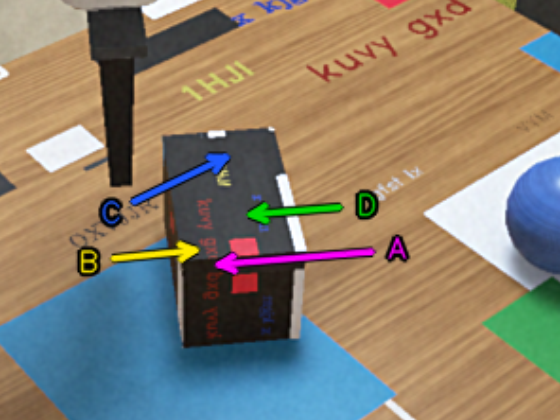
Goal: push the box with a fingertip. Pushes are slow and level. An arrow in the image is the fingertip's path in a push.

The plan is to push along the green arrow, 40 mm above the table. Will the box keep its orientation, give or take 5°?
Yes
